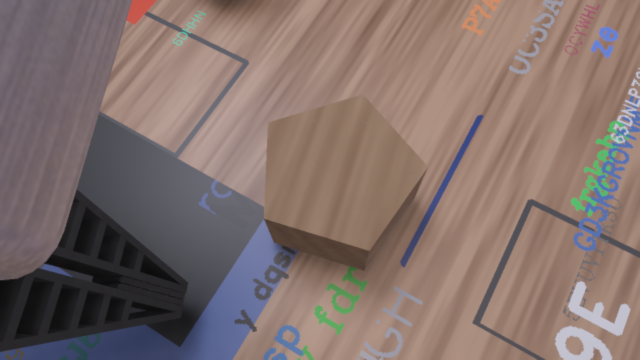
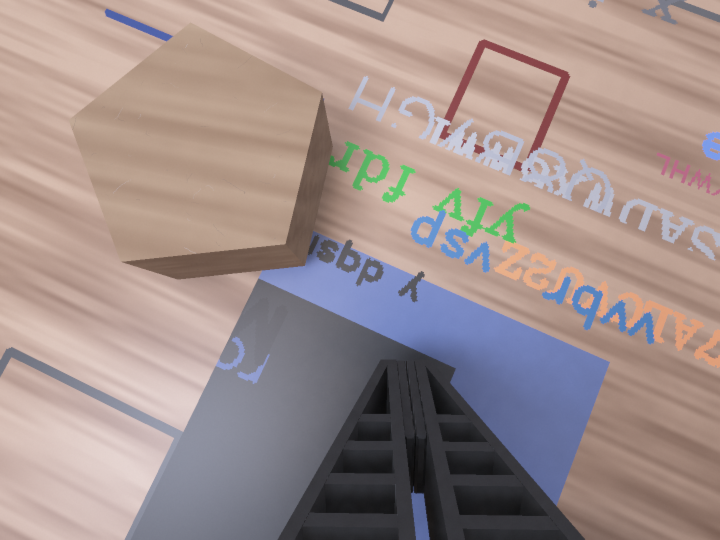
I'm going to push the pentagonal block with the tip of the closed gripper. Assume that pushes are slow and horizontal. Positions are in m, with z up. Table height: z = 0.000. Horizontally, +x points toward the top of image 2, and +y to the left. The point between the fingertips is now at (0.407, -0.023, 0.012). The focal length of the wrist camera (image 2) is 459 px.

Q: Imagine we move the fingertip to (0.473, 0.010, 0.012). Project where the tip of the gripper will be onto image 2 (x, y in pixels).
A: (271, 121)

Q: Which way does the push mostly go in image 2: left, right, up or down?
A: up

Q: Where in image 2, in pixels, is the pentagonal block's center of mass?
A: (218, 169)

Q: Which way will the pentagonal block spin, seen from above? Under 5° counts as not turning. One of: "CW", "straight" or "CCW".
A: CCW
